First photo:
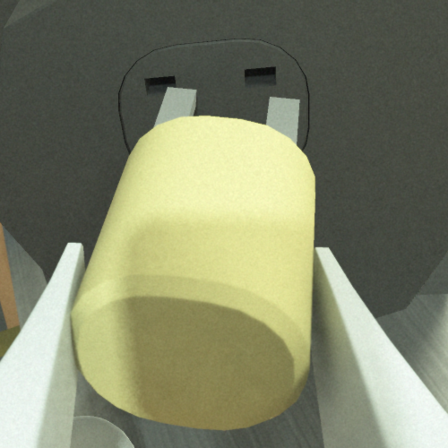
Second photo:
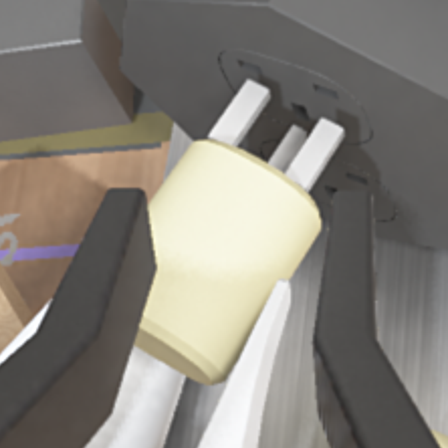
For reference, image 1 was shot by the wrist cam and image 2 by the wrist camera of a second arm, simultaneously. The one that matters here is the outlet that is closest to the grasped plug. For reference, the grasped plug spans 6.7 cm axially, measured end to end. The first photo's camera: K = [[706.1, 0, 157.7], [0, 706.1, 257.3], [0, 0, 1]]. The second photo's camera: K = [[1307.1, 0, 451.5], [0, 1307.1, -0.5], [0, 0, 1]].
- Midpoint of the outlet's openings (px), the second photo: (295, 98)
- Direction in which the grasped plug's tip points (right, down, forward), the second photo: [0.48, -0.75, 0.45]

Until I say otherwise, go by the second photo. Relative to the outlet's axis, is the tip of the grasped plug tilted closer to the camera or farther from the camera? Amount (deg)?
Closer, 3°

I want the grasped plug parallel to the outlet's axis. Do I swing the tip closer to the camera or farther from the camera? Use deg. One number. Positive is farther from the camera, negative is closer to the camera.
+3
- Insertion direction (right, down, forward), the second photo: [0.38, -0.78, 0.49]
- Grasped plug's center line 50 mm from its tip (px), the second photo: (190, 285)
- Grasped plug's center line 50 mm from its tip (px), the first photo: (198, 293)
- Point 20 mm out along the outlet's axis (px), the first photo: (212, 169)
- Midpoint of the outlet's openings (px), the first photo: (213, 119)
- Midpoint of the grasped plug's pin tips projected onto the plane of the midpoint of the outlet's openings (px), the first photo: (229, 126)
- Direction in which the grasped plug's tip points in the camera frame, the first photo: [0.18, -0.67, 0.72]

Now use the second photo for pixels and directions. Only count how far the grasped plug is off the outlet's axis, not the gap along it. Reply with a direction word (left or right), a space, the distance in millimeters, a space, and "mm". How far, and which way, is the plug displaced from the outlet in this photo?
right 4 mm
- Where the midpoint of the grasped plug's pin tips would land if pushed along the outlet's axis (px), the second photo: (308, 105)

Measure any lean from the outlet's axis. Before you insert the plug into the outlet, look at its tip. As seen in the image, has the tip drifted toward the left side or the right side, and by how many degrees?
The right side, 5 degrees

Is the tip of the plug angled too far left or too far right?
Too far right
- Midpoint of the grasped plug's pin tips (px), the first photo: (229, 137)
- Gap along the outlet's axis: 5 mm
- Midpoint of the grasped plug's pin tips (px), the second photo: (299, 121)
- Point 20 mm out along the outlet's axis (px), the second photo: (260, 162)

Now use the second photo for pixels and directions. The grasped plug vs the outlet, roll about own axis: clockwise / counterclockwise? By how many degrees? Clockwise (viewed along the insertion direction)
Clockwise, 8°

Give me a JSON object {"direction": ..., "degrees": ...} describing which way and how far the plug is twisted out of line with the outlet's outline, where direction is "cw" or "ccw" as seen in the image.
{"direction": "cw", "degrees": 8}
